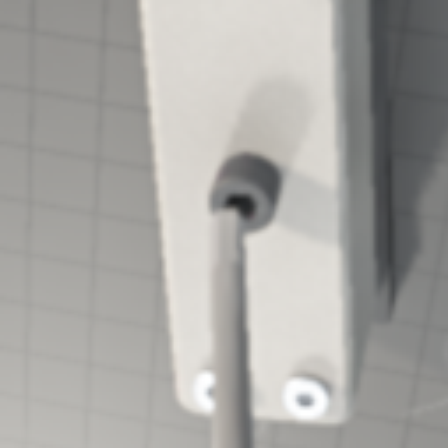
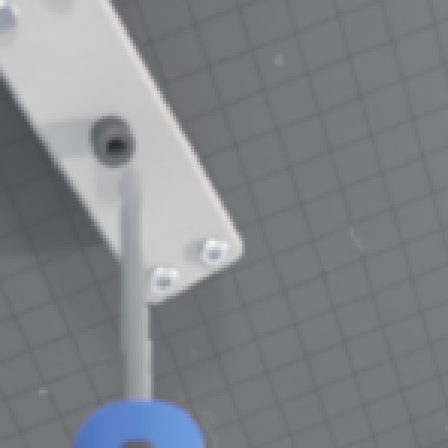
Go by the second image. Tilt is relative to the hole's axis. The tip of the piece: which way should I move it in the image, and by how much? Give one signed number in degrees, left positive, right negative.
12°
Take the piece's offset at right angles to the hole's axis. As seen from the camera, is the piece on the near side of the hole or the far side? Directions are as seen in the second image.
far
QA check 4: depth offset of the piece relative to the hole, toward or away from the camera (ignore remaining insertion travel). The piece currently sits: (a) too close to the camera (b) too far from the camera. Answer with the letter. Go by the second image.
b
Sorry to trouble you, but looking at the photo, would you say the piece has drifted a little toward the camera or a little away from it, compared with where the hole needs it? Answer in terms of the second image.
away
